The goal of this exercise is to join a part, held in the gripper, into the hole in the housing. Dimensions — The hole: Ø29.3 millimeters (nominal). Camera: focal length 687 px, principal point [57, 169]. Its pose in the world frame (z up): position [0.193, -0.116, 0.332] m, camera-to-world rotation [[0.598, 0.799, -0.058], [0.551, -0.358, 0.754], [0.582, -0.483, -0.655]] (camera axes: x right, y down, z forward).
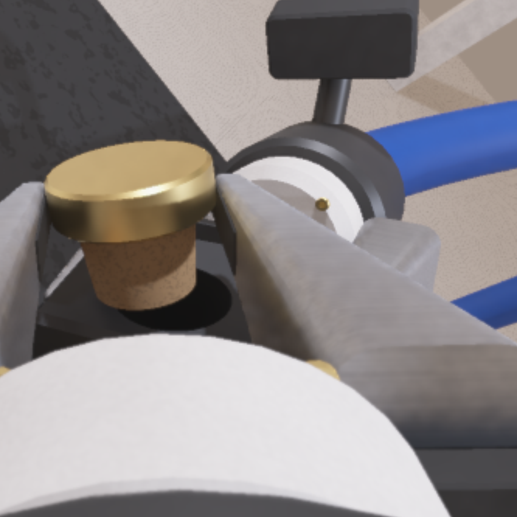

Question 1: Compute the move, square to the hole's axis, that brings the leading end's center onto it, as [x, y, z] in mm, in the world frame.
[4.3, 1.7, 4.7]
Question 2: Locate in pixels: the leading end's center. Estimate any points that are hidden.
[144, 284]
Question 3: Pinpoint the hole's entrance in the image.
[171, 295]
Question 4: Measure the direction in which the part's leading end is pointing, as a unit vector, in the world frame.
[0.84, -0.02, -0.54]
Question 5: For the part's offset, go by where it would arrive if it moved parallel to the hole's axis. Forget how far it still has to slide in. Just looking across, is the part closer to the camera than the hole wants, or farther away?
farther away
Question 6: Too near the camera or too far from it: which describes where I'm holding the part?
Too far from it.
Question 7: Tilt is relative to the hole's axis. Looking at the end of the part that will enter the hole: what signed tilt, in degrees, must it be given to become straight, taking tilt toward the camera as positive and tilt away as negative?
-5°
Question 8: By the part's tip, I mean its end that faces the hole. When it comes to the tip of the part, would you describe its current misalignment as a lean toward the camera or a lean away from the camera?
Toward
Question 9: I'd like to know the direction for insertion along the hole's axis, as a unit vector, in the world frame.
[0.74, 0.00, -0.67]
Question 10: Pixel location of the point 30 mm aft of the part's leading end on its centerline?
[126, 170]
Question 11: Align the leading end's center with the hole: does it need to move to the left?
no
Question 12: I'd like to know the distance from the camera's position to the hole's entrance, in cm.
17.5 cm
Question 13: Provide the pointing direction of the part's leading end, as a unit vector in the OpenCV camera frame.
[0.18, 0.94, 0.29]
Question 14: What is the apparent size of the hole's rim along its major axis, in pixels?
120 px
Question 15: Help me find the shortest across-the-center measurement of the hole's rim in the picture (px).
67 px
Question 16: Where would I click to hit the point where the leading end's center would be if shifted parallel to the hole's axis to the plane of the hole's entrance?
[144, 291]
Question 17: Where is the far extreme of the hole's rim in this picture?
[170, 264]
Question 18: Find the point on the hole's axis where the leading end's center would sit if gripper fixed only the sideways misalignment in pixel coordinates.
[171, 287]
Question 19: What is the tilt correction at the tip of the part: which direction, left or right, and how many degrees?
Left, 8°
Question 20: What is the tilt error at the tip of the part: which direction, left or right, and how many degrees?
Right, 8°
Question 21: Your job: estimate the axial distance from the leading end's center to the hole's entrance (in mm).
2 mm
